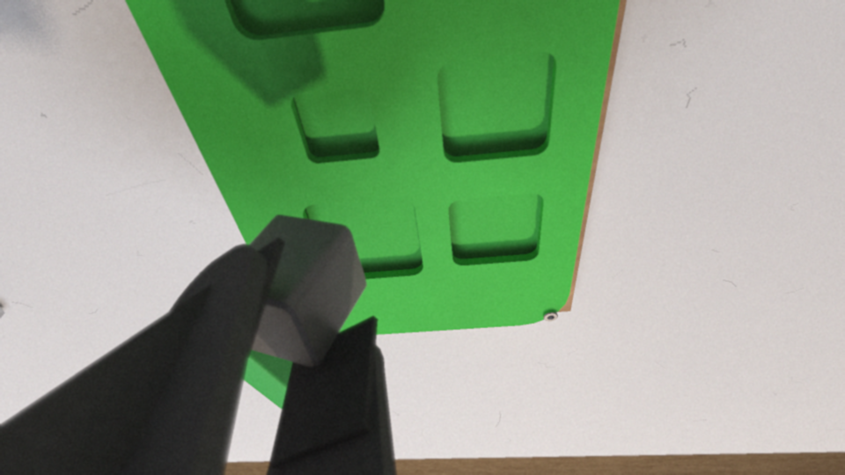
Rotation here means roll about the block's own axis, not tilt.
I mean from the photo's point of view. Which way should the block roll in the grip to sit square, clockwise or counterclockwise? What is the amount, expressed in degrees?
27° counterclockwise
